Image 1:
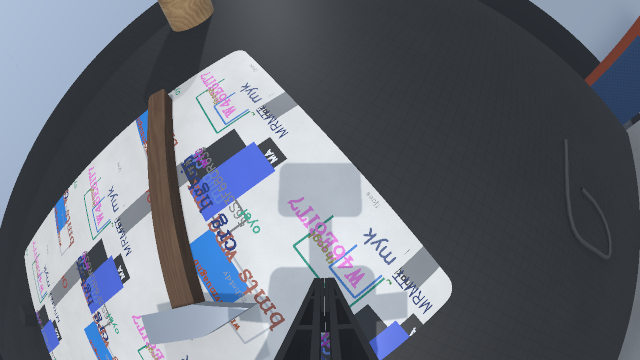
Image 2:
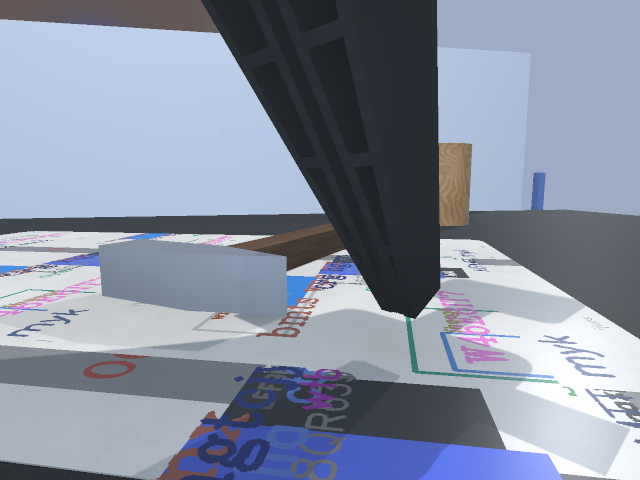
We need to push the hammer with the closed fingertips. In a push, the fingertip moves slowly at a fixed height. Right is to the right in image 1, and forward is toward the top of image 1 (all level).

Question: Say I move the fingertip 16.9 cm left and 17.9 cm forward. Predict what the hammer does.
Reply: It slides along with almost no turn.

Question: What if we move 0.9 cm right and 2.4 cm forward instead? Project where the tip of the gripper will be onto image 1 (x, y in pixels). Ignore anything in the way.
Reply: (338, 248)

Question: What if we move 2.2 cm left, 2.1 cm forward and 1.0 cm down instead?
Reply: (290, 254)
